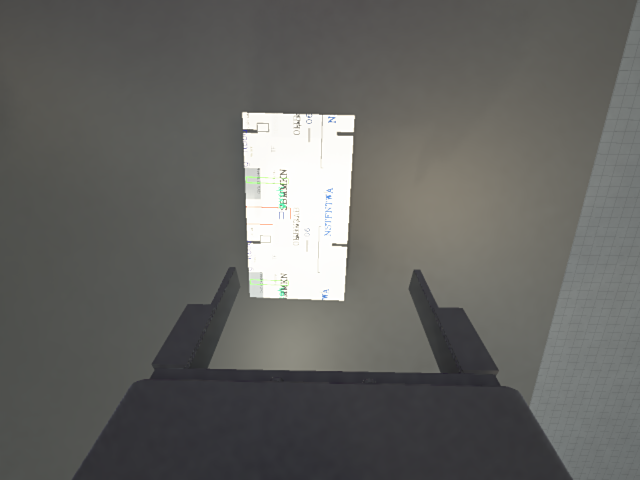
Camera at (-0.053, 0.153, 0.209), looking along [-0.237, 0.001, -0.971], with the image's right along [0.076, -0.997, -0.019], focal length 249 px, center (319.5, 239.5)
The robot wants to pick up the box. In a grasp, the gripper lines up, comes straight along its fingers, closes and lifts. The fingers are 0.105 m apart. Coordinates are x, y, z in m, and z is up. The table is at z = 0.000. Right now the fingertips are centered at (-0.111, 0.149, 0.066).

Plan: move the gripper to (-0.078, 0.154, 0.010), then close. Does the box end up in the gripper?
No.
